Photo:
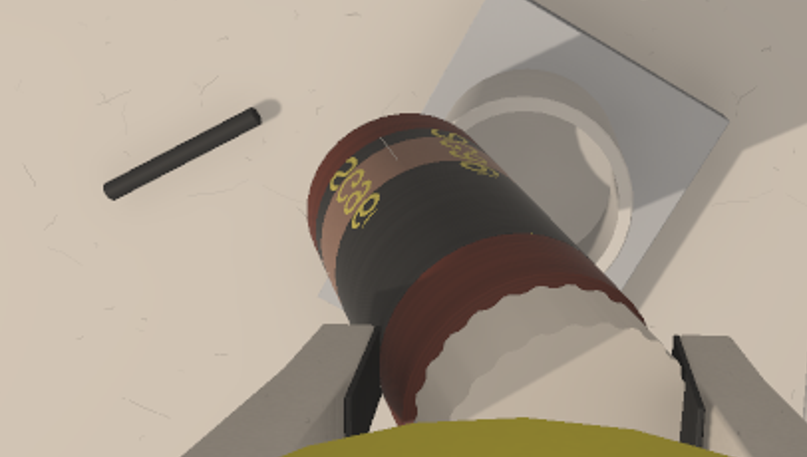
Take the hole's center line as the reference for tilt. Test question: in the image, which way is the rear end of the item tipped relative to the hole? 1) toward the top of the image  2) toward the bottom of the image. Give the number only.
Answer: 2
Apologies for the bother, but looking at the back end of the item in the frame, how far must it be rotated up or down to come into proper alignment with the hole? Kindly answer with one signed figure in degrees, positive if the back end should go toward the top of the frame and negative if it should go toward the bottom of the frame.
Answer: +8°
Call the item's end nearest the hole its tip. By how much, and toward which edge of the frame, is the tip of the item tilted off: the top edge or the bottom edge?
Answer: 8° toward the top edge
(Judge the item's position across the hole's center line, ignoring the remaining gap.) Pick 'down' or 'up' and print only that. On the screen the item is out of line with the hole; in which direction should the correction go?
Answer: down
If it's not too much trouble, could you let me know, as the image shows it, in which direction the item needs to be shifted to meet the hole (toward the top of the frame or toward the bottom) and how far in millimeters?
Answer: Toward the bottom of the frame, 4.8 mm
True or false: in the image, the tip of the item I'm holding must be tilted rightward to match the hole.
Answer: True
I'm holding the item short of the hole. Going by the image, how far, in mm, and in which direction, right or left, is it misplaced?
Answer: 26.5 mm, left
